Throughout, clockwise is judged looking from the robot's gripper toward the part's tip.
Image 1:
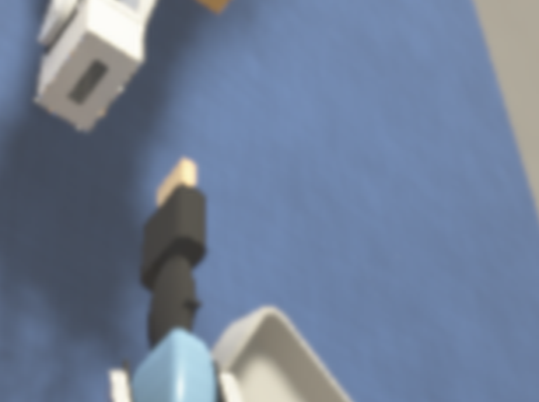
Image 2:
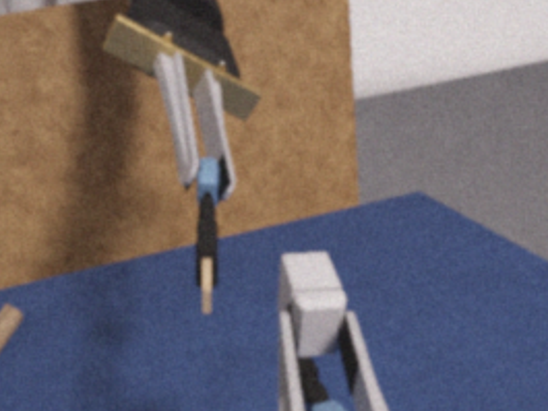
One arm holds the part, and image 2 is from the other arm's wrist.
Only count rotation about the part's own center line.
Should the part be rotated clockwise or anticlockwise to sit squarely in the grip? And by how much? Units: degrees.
29° anticlockwise
